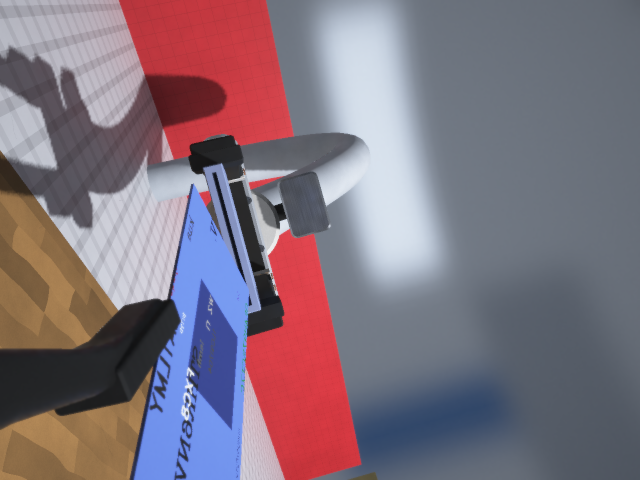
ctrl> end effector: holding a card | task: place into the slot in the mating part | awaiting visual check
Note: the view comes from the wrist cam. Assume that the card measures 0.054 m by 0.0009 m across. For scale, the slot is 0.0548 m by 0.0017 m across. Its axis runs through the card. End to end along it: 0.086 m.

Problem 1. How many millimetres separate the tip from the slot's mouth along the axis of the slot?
Can't tell exactly when looking along the axis: roughly 4 to 23 mm. A look from the side would help.

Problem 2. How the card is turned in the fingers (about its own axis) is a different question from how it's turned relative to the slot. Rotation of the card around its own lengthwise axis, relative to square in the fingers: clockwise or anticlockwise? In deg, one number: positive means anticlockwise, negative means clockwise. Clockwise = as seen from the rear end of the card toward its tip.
-1

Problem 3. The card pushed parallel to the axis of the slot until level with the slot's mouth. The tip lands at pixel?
(226, 240)

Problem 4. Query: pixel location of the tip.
(223, 242)

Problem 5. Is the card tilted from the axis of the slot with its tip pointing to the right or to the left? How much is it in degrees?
Right, 3°

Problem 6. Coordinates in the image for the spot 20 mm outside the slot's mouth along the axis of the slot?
(230, 242)

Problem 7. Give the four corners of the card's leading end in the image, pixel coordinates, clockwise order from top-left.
(193, 187), (195, 186), (247, 287), (245, 287)

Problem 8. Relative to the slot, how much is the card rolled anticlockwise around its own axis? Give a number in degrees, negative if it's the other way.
3

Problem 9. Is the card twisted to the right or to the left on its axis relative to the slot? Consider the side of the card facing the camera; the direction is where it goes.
Left

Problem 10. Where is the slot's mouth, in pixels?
(232, 239)

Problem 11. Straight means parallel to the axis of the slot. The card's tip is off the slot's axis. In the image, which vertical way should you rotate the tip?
Down

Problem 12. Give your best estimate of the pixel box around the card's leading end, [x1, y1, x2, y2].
[193, 186, 247, 287]

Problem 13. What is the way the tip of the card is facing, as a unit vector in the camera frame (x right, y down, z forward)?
[-0.07, -0.70, 0.71]

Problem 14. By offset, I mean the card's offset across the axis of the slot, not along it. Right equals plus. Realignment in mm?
2.4 mm

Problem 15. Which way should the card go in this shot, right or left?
It should go right.

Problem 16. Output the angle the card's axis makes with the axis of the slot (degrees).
42°

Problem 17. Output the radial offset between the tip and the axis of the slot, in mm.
2.4 mm
